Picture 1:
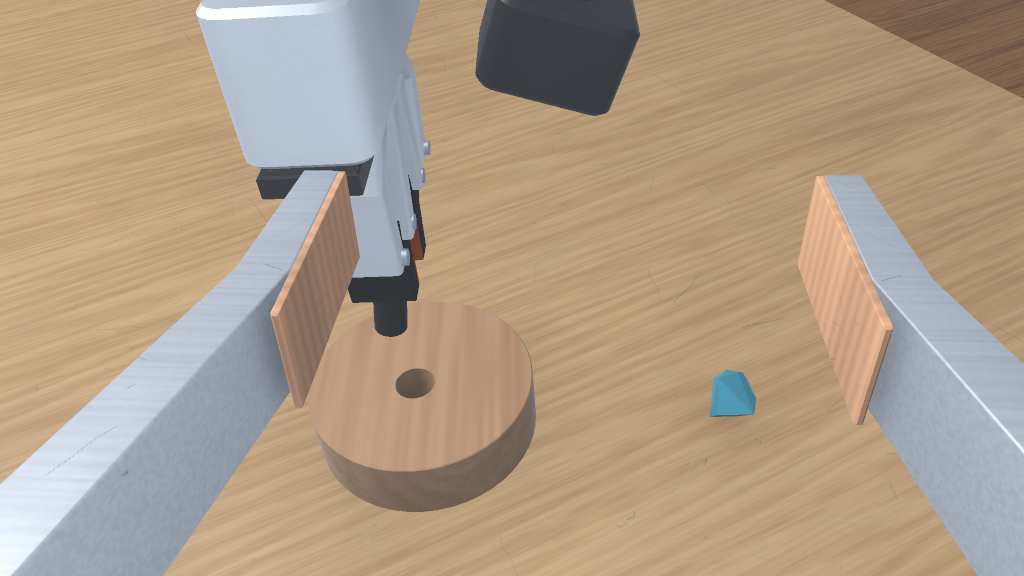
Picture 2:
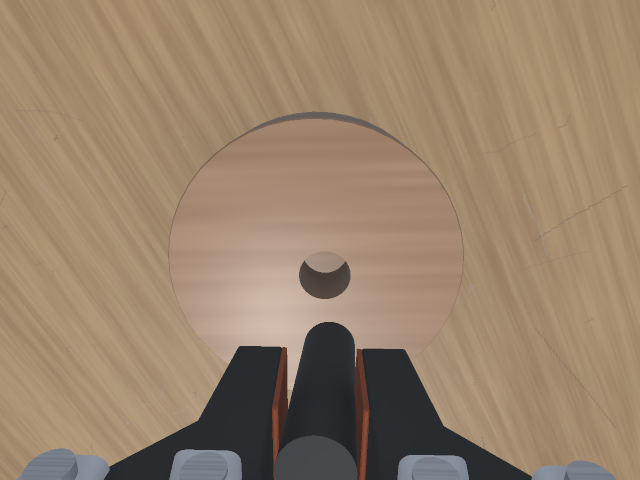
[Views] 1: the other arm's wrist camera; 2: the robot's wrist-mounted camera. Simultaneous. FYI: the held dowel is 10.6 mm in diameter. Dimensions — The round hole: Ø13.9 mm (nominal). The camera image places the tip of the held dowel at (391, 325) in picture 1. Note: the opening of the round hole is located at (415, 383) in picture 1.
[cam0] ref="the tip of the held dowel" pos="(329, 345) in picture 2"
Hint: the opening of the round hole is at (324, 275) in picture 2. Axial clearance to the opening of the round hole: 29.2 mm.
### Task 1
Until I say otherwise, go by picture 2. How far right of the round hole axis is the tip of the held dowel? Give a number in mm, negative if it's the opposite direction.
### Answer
1
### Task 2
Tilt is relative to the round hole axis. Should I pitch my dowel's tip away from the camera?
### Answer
No.
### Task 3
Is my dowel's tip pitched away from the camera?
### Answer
Yes.
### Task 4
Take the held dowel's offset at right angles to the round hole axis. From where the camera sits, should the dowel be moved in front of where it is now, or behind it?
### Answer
in front
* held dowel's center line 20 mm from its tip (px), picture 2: (323, 396)
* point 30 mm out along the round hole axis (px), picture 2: (324, 333)
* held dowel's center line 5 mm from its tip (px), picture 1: (390, 314)
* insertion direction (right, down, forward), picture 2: [0.02, -0.34, 0.94]
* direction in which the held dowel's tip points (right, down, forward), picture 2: [0.07, -0.21, 0.98]
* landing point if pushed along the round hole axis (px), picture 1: (405, 385)
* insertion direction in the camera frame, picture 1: [0.07, 0.74, 0.67]
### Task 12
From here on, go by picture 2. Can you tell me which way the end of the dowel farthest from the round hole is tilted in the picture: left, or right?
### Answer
Left
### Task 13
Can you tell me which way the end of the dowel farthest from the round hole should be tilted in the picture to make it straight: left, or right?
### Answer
Right
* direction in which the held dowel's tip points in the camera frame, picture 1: [-0.06, 0.78, 0.63]
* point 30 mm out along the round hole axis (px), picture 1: (401, 321)
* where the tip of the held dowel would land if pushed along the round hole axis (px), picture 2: (328, 286)
